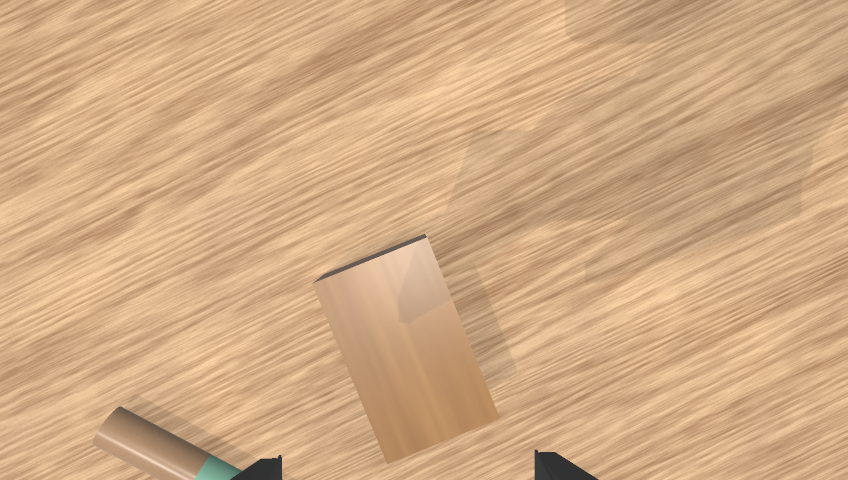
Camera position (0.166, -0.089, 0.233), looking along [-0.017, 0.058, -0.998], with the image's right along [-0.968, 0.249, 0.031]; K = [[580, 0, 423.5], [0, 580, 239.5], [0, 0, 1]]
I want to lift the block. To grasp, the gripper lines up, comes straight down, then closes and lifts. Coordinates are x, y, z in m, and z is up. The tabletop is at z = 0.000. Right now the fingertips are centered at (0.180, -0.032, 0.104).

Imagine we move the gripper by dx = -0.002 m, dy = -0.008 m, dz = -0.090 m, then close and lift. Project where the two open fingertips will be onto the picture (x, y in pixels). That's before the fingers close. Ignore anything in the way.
(333, 343) and (483, 340)

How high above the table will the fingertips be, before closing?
0.014 m

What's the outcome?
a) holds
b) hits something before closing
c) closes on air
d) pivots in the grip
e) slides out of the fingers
a

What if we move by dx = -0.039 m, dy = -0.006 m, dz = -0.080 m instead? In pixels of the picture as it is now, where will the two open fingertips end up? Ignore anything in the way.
(430, 329) and (585, 327)

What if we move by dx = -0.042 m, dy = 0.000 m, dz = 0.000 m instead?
(461, 426) and (709, 421)

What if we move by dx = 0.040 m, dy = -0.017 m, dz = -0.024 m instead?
(137, 410) and (355, 406)

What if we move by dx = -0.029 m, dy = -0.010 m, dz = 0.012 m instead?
(397, 417) and (672, 411)

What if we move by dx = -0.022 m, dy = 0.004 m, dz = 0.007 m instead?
(379, 477) and (642, 471)

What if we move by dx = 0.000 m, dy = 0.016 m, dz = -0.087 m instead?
(342, 408) and (493, 405)
